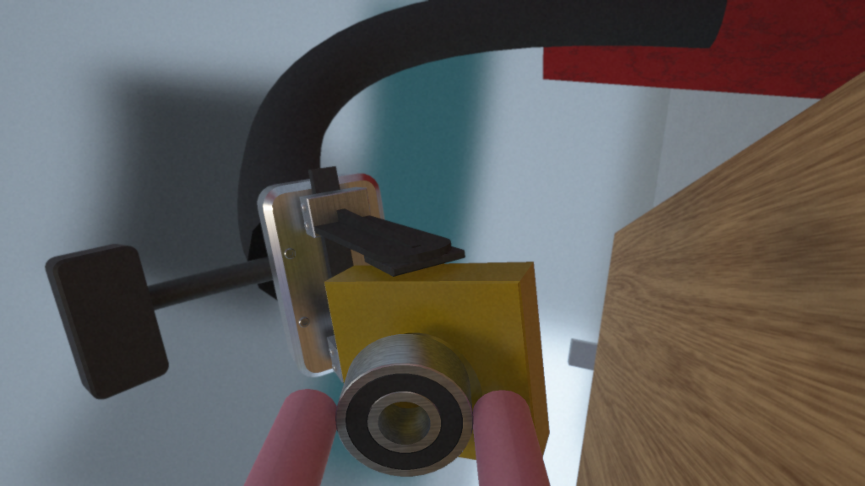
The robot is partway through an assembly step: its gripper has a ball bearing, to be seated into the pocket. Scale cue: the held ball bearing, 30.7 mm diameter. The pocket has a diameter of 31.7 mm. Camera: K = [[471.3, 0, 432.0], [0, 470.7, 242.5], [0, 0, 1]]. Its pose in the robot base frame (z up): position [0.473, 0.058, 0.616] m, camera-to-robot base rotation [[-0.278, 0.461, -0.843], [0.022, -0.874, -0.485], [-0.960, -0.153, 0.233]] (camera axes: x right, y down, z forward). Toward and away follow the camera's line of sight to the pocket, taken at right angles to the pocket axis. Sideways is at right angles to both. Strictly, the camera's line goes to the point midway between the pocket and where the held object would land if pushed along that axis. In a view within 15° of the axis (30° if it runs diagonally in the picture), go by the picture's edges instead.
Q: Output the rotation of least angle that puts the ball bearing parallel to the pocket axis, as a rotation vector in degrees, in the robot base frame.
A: [4, -22, 2]

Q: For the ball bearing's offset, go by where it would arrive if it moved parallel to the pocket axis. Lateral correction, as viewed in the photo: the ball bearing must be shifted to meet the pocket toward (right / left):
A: Right

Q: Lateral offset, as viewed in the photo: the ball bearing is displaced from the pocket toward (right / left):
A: Left

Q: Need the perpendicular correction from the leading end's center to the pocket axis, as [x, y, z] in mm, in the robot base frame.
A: [1.1, -4.3, -1.4]

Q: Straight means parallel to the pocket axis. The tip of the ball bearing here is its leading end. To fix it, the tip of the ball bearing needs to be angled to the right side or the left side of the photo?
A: It needs to be angled to the right side.

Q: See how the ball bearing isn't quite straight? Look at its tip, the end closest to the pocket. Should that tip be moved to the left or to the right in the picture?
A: Right

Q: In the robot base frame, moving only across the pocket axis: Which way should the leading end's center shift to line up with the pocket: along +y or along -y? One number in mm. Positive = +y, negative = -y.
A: -4

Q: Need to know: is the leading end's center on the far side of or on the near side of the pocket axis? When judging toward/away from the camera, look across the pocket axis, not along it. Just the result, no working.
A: near side

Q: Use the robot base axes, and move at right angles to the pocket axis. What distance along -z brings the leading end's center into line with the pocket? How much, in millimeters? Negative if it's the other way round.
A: 1
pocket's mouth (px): (425, 388)
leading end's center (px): (407, 388)
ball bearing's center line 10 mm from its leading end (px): (405, 415)
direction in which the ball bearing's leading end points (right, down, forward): [0.01, -0.32, 0.95]
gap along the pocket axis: 8 mm
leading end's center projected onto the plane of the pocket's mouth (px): (421, 372)
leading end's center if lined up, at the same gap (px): (411, 405)
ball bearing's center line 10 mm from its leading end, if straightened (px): (388, 411)
